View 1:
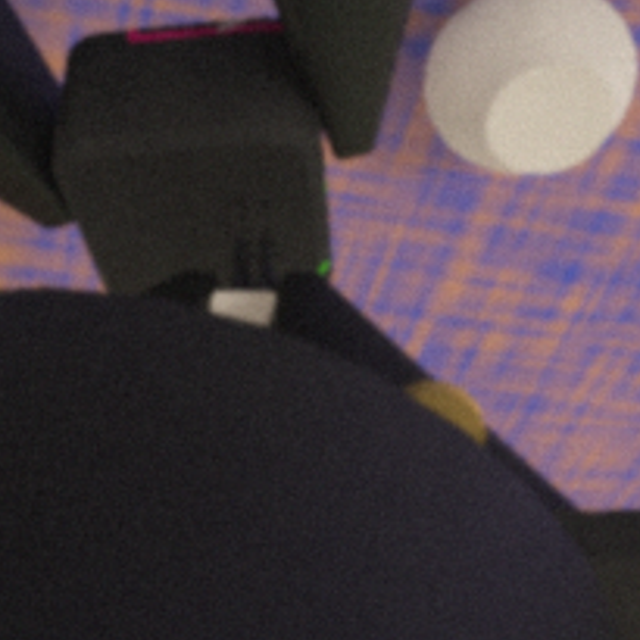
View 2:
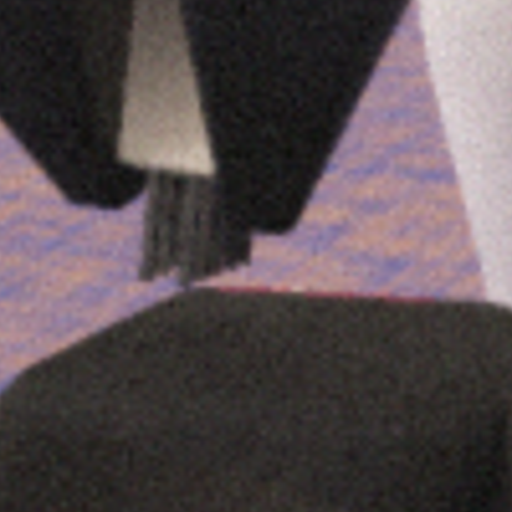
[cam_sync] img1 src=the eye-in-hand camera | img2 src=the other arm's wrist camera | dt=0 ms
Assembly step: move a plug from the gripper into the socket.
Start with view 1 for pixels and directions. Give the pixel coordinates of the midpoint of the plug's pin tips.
(257, 262)

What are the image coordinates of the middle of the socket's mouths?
(257, 231)

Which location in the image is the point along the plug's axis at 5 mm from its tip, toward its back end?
(254, 304)

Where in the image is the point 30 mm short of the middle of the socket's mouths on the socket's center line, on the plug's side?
(266, 495)

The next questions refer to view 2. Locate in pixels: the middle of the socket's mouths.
(197, 332)

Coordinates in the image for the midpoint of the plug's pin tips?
(196, 271)

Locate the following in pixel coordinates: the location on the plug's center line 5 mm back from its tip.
(204, 193)

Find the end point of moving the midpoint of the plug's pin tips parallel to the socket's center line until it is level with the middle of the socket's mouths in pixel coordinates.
(197, 332)

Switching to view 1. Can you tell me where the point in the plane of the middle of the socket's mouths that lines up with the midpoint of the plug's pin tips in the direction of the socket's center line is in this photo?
(257, 232)

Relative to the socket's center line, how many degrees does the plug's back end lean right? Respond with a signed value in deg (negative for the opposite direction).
-6

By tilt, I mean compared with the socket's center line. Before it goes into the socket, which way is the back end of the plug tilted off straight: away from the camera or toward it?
The back end is tilted 3° away from the camera.

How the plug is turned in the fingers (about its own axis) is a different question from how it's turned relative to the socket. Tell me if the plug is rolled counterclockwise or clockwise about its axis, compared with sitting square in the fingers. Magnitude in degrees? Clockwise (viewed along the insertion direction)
0 degrees

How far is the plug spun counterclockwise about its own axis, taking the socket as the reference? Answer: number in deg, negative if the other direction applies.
0
